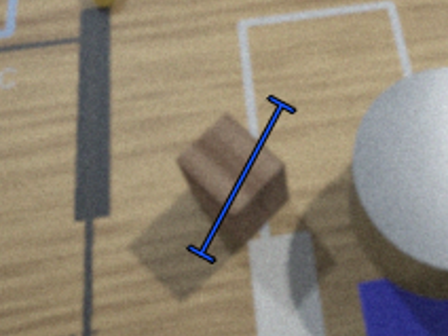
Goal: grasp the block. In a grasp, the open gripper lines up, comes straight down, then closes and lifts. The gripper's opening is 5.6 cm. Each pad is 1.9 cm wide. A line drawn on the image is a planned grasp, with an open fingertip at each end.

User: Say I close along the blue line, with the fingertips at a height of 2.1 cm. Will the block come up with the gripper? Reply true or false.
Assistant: true
